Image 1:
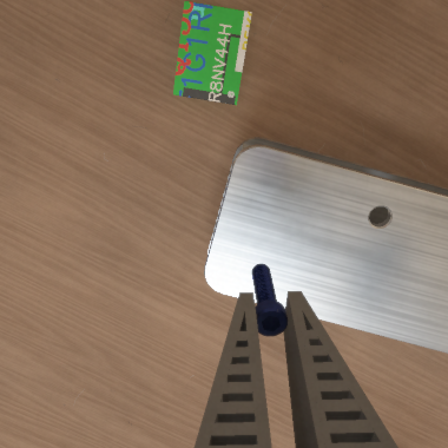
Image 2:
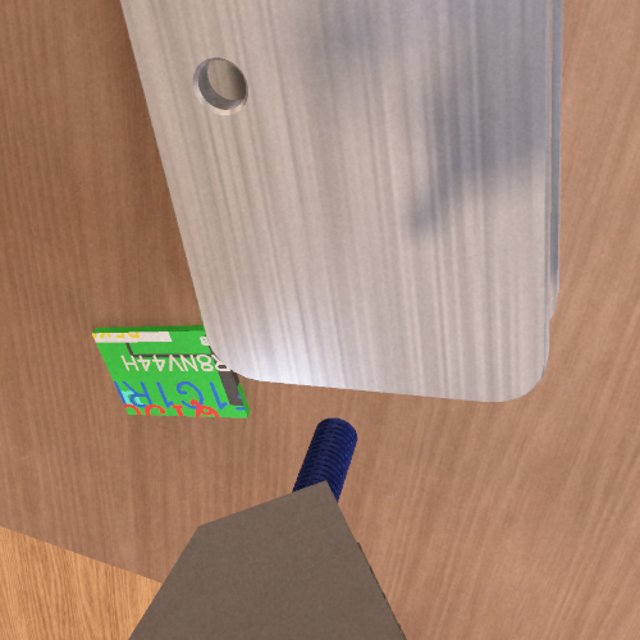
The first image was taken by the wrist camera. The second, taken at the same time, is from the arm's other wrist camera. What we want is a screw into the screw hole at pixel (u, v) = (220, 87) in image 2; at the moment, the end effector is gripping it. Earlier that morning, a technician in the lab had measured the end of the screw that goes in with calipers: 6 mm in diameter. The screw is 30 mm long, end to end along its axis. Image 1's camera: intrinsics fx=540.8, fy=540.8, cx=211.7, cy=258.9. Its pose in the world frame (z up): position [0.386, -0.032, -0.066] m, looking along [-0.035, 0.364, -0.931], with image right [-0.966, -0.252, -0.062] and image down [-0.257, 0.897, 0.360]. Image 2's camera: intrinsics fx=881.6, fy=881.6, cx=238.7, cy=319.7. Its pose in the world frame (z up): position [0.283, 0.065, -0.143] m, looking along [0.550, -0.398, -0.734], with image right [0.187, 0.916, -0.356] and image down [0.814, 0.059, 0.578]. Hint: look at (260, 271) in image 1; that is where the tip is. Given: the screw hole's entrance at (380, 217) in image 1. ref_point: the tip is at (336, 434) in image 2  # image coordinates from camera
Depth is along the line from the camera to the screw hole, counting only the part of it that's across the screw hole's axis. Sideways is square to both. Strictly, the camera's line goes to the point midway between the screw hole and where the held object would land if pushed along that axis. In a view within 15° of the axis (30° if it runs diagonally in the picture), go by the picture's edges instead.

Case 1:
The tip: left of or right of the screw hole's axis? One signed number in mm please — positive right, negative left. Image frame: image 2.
+39.5
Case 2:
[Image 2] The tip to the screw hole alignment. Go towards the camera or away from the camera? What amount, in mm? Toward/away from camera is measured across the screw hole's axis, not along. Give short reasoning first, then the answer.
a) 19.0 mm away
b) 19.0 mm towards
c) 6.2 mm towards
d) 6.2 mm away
Image 2: tip at (336, 434), screw hole at (220, 87)
Image 1: tip at (260, 271), screw hole at (380, 217)
Let g be the gap along the axis, d the offset away from image 2's camera, and s the offset to the right in image 2
s ≈ 39.5 mm
In image 2 it looks 21.1 mm out along the axis: 0.53 g + 0.82 d - 0.24 s = 21.1
In image 1 it looks -8.6 mm out along the axis: 0.36 g - 0.93 d - 0.03 s = -8.6
Solving: g = 28.4 mm, d = 19.0 mm
=> b
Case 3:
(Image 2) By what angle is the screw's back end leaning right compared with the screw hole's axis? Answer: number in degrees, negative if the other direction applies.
0
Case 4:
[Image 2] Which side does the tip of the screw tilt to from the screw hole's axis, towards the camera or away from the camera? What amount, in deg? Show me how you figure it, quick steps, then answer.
Tip at (336, 434)
10 mm back along its center line: (320, 481)
If it were straight, that would be at (315, 486)
The difference has a component of 6.7 px towards the camera
At about 5.27 px/mm, that's 6.7 / 5.27 = 1.3 mm
Its back end leans asin(1.3 / 10) = 7° that way, so its tip points away from the camera
=> away, 7°
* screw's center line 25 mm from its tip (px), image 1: (269, 313)
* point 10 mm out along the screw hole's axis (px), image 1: (386, 225)
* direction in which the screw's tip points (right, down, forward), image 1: [-0.01, -0.45, 0.89]
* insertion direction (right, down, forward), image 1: [0.06, -0.36, 0.93]
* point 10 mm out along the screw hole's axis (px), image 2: (193, 115)
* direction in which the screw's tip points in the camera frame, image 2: [0.30, -0.50, 0.81]
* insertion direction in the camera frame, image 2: [0.36, -0.58, 0.73]
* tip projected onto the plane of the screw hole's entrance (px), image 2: (385, 314)
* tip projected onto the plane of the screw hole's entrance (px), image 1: (259, 241)
